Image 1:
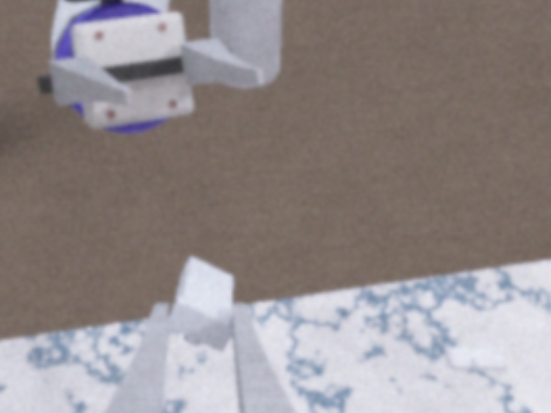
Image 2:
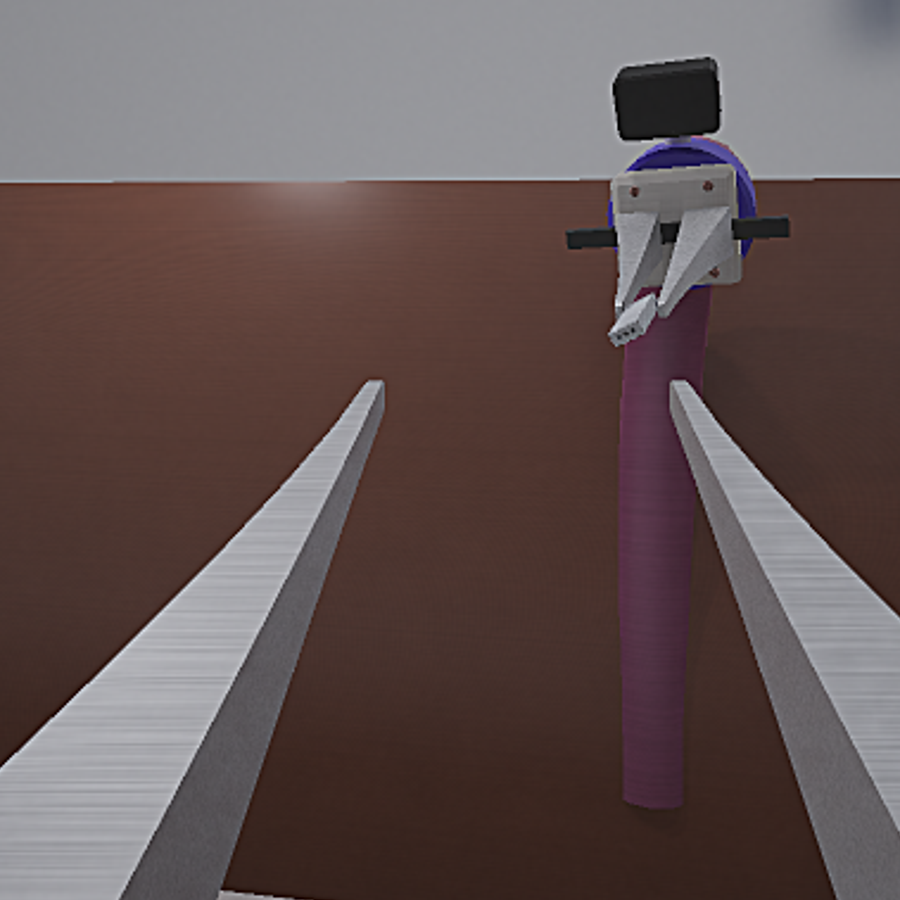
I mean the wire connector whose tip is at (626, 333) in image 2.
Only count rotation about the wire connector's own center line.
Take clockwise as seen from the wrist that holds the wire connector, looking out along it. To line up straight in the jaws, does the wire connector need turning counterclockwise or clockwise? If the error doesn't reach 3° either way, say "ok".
Counterclockwise
